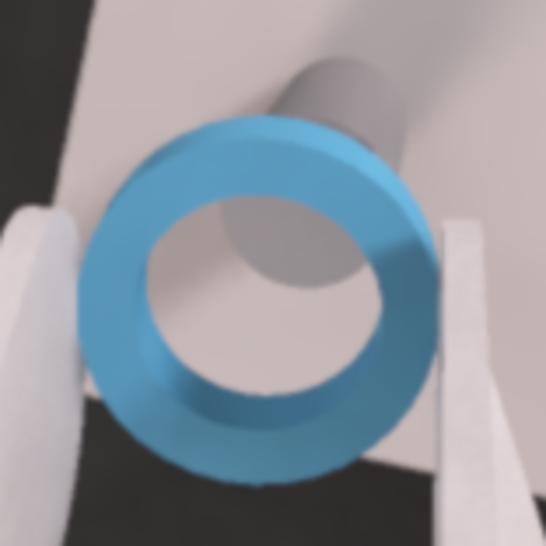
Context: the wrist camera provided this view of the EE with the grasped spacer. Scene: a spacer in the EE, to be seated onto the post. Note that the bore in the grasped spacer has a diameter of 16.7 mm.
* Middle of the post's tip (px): (306,202)
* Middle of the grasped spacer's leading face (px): (265,283)
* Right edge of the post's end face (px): (392,203)
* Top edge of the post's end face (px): (306,117)
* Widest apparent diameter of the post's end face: 173 px
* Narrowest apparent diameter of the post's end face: 170 px
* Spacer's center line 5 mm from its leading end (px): (258,310)
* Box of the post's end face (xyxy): [220, 117, 392, 288]
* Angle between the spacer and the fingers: 21.1°
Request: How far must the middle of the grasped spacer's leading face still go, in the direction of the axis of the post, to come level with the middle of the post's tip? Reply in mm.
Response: Unclear from nearly end-on: about 15 to 31 mm. A look from the side would settle it.
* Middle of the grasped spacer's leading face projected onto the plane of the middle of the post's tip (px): (290,227)
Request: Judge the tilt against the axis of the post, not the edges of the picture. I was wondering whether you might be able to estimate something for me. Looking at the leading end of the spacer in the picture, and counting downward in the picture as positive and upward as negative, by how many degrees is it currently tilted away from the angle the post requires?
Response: -8.2°
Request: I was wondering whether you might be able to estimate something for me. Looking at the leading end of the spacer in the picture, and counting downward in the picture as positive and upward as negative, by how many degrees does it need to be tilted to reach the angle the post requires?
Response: +8.2°
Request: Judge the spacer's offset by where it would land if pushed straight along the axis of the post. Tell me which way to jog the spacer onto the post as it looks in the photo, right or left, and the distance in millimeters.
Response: Right, 1 millimeter
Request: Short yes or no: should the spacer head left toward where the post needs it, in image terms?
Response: No
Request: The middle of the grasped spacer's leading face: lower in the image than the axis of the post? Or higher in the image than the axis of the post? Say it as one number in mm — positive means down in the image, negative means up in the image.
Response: 2
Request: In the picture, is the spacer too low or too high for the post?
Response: It's too low in the picture.
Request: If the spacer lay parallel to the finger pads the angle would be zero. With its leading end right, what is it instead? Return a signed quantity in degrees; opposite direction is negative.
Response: 0.0
